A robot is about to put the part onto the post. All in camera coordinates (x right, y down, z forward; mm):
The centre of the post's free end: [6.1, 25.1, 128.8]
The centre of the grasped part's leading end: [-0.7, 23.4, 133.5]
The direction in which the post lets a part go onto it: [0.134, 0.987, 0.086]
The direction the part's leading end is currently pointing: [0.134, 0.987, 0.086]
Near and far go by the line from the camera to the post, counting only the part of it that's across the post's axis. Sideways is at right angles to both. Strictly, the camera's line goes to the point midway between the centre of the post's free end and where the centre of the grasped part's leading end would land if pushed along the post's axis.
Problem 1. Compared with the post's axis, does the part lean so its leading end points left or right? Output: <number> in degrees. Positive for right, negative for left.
0
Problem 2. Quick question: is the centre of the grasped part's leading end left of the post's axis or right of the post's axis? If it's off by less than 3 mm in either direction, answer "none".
left
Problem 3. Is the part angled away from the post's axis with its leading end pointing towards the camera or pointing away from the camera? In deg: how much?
0°
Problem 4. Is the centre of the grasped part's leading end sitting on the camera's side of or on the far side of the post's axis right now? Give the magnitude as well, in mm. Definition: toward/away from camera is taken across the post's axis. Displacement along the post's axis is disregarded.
far side, 4.9 mm
